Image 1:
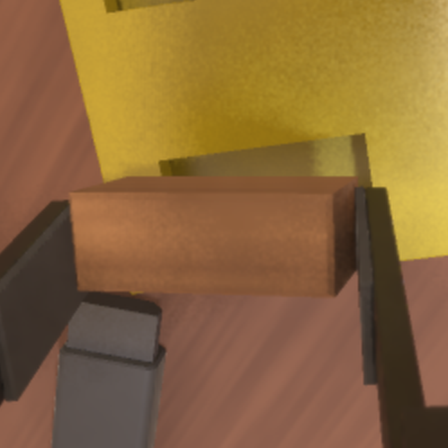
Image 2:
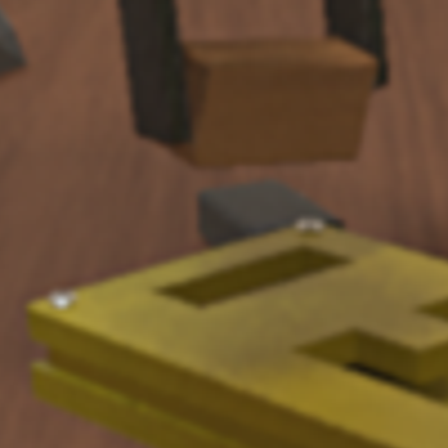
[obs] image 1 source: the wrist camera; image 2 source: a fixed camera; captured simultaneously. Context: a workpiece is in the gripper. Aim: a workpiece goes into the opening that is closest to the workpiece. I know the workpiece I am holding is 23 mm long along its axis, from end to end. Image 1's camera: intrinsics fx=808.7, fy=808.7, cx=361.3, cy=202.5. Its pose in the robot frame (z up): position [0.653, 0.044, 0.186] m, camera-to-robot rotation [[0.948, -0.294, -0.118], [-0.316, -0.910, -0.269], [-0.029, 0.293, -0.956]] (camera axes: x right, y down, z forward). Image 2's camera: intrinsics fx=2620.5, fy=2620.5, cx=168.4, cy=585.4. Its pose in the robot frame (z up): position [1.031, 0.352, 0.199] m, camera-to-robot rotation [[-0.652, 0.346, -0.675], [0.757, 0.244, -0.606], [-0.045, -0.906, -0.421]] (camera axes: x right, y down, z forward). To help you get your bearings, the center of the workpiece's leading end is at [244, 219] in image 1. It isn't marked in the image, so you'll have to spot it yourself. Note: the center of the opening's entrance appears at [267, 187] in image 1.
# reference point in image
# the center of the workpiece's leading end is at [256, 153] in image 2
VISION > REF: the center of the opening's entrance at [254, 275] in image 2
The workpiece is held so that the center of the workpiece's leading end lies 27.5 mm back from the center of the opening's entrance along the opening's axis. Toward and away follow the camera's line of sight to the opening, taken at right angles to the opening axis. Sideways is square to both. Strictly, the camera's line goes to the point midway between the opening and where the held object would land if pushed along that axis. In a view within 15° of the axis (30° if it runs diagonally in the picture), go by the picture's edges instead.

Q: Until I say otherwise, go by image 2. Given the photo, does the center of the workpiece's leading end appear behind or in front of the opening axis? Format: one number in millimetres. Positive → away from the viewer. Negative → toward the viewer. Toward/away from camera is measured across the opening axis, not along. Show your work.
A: Image 2: leading end at [256, 153], opening at [254, 275]
Image 1: leading end at [244, 219], opening at [267, 187]
Let g be the gap along the axis, d the offset away from image 2's camera, and s the offset to the right in image 2
s ≈ 1.3 mm
In image 2 it looks 25.7 mm out along the axis: 0.95 g + 0.31 d = 25.7
In image 1 it looks 7.1 mm out along the axis: 0.31 g + 0.95 d - 0.07 s = 7.1
Solving: g = 27.5 mm, d = -1.4 mm
Final answer: -1.4

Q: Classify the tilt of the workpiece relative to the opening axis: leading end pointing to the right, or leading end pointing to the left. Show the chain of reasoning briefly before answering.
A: Leading end at [256, 153]
20 mm back along its center line: [272, 61]
If it were straight, that would be at [253, 59]
The difference has a component of 19.2 px to the right
At about 4.82 px/mm, that's 19.2 / 4.82 = 4.0 mm
Its tail end leans asin(4.0 / 20) = 12° that way, so its leading end points to the left
Final answer: left

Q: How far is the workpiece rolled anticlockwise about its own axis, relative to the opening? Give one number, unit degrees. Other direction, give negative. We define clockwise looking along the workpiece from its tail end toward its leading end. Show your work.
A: Across its leading end, its midline runs from [176, 157] to [333, 149]
Matched to the opening, that would run from [182, 160] to [327, 145]
So it's rolled about 6° clockwise
Final answer: -6

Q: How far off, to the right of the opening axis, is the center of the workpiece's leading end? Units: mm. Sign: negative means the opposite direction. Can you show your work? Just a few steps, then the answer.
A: Leading end at [256, 153], opening at [254, 275]
Gap along the axis ≈ 27.5 mm
Pushed straight in, it lands at [260, 277]
Its miss has a component of 6.1 px to the right
Scale that way ≈ 4.64 px/mm
Offset = 6.1 / 4.64 = 1.3 mm
Final answer: 1.3
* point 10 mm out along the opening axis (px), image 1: [260, 201]
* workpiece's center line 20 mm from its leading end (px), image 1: [203, 241]
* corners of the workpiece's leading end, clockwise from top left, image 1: [136, 180], [354, 181], [355, 259], [141, 255]
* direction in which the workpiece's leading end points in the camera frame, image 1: [0.18, -0.16, 0.97]
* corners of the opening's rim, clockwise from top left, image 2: [148, 290], [303, 244], [357, 261], [201, 309]
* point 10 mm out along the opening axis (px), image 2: [252, 231]
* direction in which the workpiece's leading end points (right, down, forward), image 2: [-0.15, 0.88, 0.45]
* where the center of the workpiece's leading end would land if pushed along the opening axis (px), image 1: [265, 179]

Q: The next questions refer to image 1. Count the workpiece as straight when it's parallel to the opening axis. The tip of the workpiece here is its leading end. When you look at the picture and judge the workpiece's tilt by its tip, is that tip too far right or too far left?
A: The tip is too far right.

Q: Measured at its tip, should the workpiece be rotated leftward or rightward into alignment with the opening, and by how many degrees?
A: Leftward, 11°
